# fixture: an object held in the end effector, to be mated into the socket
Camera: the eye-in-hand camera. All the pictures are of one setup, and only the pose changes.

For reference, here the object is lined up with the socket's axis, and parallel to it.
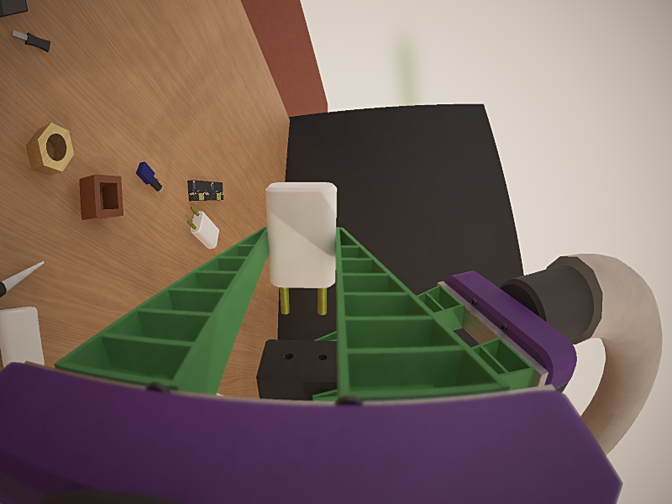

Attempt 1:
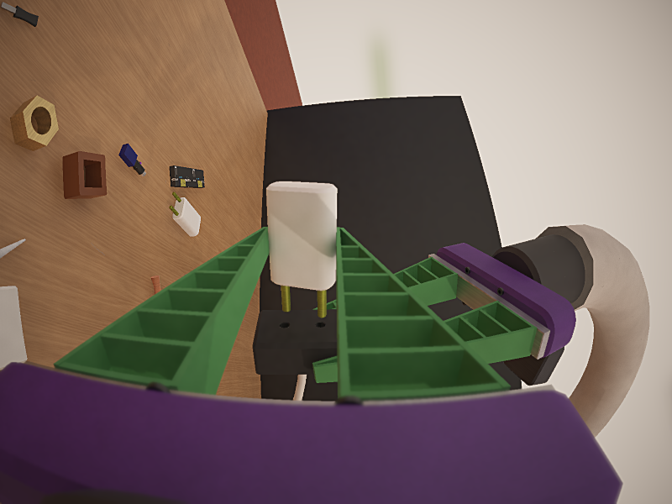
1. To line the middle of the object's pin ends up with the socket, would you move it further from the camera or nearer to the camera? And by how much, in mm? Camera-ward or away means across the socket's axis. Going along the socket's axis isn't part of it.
2.7 mm further
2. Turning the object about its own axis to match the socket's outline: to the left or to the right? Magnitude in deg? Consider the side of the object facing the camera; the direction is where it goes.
19° right
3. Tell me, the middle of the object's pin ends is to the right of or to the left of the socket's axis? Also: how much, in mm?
1.0 mm right
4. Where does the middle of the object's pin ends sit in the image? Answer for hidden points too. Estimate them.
(303, 313)

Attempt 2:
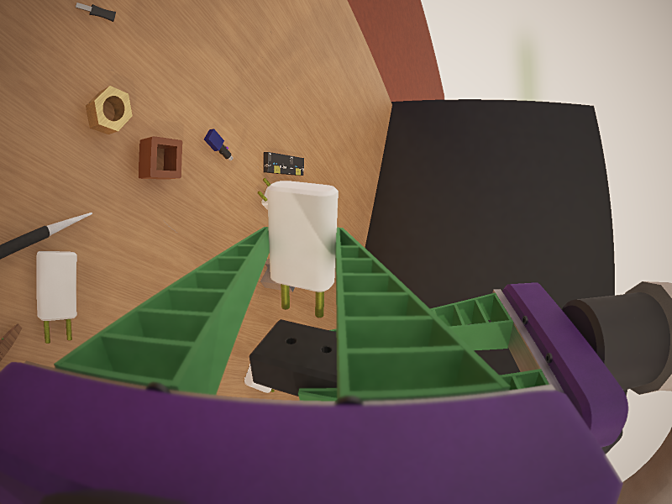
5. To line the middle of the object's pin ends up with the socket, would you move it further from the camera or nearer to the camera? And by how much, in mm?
13.7 mm nearer
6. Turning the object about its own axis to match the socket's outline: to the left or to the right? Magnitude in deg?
1° right
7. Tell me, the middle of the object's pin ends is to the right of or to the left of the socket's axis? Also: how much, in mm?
2.7 mm left
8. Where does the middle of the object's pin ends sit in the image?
(302, 312)

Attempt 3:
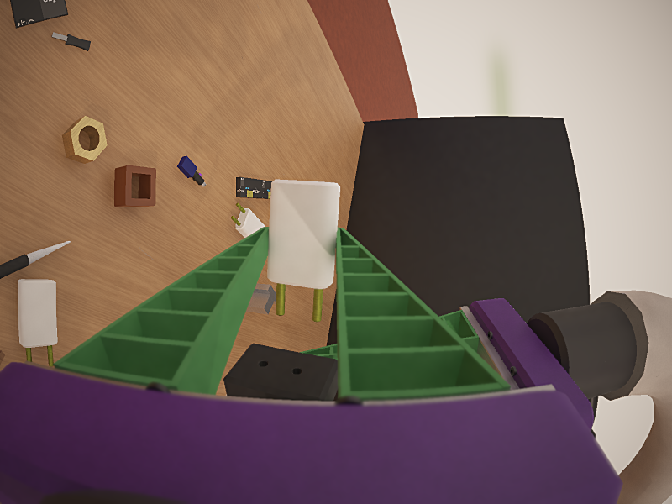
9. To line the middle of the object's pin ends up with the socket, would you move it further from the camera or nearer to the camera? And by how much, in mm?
3.4 mm nearer
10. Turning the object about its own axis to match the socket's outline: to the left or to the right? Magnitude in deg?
1° left
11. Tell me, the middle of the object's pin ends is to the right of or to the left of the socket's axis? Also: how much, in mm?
10.8 mm right
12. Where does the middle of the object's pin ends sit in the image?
(298, 317)

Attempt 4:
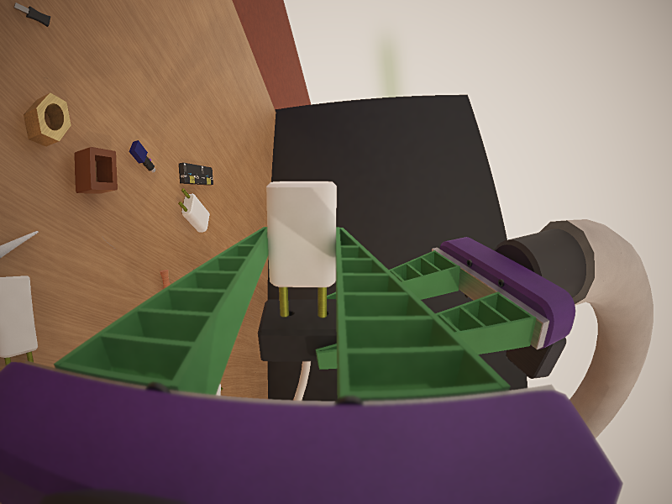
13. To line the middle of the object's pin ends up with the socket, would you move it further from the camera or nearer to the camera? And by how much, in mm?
14.6 mm further
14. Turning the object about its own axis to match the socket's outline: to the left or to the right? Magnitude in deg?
3° right
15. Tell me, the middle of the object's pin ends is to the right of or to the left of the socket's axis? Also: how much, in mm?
1.7 mm left
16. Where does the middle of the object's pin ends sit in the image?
(303, 316)
